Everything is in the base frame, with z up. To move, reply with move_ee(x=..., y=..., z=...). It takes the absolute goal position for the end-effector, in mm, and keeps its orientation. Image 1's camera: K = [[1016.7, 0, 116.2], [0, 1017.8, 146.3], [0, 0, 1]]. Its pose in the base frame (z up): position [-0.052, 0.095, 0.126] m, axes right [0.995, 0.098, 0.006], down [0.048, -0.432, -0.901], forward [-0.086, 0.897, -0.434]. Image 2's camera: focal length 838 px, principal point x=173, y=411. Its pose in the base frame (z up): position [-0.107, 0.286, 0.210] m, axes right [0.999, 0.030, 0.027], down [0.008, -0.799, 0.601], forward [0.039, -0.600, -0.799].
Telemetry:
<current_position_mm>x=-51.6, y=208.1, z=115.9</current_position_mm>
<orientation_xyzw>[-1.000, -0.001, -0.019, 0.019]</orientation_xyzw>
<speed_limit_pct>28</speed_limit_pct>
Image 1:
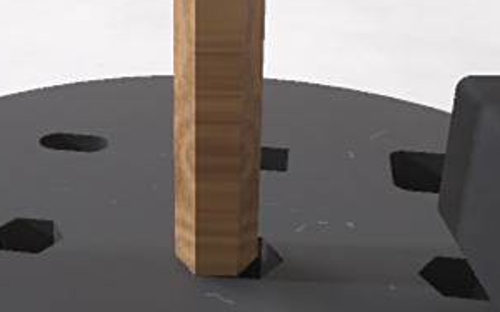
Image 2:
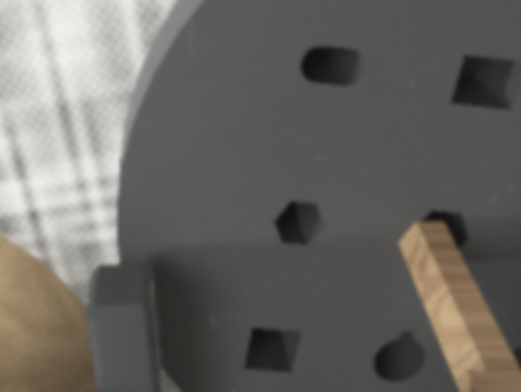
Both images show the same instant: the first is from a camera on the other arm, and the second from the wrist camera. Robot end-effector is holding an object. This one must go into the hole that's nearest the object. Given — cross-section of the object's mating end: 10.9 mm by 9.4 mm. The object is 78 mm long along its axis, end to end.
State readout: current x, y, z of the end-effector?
x=-51.6, y=208.1, z=115.9
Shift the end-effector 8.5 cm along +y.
move_ee(x=-51.6, y=293.1, z=115.9)
